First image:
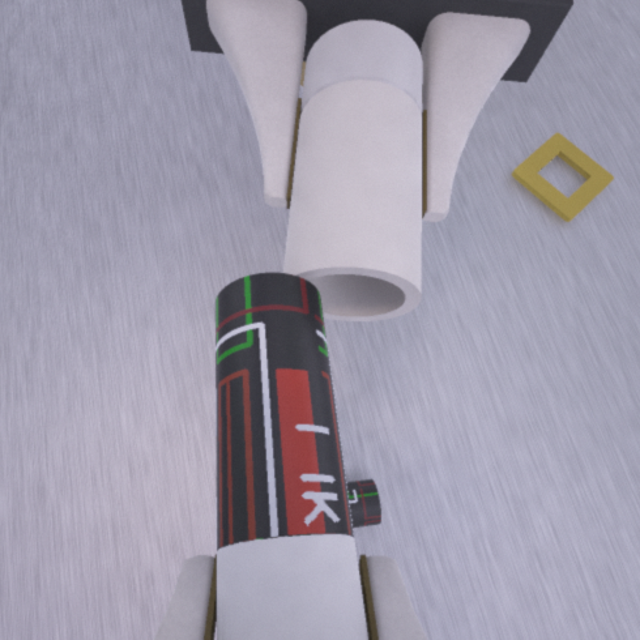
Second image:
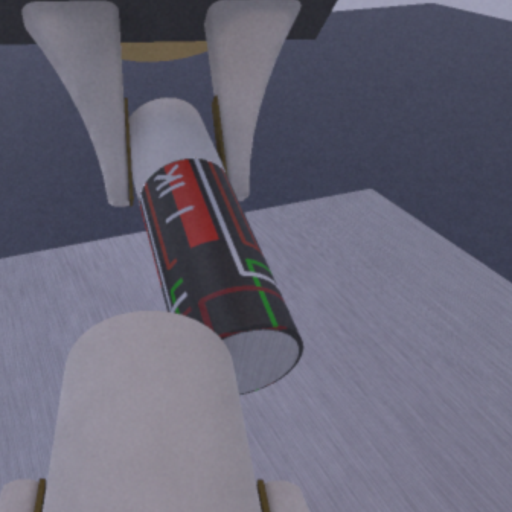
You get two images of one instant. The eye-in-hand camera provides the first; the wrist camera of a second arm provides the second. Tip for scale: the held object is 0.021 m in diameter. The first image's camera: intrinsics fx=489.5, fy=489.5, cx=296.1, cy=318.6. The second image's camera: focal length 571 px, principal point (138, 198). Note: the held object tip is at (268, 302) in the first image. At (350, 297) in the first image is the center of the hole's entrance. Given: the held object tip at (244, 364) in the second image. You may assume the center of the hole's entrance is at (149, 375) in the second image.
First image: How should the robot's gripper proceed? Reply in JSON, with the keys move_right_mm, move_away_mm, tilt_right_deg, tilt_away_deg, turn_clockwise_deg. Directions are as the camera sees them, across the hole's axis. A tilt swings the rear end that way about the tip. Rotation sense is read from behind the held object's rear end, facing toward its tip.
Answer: {"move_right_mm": 16.2, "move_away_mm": 0.3, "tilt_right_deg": -10, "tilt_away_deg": 11, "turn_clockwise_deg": 0}
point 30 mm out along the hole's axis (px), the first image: (341, 451)
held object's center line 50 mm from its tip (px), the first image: (288, 586)
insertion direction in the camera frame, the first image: [0.09, -0.94, 0.34]
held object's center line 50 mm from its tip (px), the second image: (179, 180)
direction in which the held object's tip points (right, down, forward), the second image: [0.17, 0.65, -0.74]
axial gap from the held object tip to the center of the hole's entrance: 3 mm
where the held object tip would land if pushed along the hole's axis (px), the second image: (247, 376)
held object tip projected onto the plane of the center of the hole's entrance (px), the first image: (269, 290)
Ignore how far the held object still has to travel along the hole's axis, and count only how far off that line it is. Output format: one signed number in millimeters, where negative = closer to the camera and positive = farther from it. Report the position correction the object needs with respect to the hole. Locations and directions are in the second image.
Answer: -2
